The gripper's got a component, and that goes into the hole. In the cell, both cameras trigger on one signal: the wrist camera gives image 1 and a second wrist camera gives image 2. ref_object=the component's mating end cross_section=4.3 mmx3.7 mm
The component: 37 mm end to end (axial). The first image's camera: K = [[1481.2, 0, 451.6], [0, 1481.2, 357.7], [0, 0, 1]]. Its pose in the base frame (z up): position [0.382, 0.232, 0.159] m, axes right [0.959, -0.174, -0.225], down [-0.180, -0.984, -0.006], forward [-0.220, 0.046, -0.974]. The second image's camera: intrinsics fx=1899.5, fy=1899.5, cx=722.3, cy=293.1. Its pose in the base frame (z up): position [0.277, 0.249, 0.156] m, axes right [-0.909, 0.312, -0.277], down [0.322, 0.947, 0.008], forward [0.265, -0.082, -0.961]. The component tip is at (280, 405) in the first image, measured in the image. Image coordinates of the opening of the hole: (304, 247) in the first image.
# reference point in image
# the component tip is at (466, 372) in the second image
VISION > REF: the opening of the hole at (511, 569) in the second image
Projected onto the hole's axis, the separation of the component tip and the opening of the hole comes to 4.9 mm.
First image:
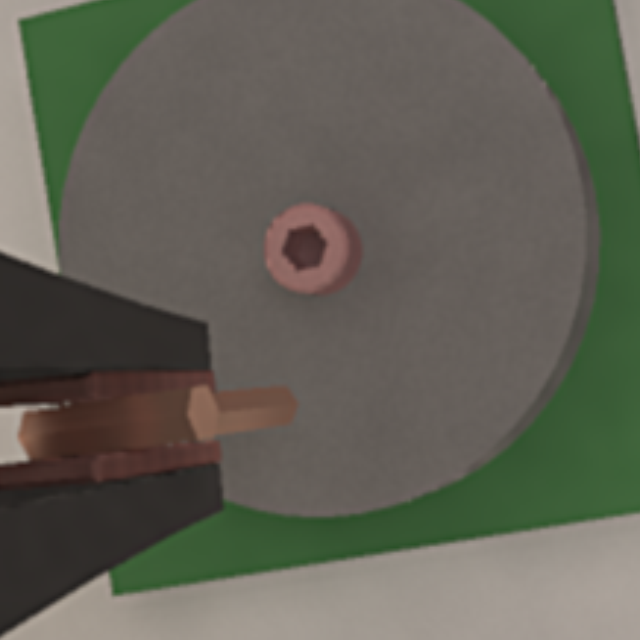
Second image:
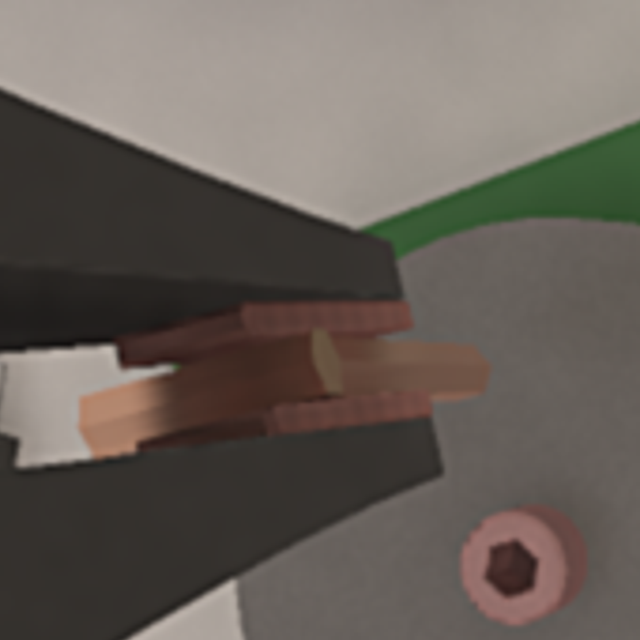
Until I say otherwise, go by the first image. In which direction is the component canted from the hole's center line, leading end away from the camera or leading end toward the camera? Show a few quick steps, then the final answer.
If it were straight, the component would be seen about 20° from end-on
It's seen about 28° from end-on
Its rear end leans 28 - 20 = 8° away from the camera, so its leading end points toward the camera
So: toward
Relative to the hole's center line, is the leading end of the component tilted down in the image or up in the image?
up
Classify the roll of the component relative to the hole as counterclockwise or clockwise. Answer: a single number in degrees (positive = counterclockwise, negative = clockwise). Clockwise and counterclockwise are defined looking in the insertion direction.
-3
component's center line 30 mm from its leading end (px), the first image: (98, 427)
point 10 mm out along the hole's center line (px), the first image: (269, 239)
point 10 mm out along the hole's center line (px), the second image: (457, 589)
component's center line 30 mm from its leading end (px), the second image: (323, 371)
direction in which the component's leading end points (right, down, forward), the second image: [0.15, 0.04, 0.99]
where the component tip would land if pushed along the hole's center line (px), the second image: (492, 369)
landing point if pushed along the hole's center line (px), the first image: (297, 404)
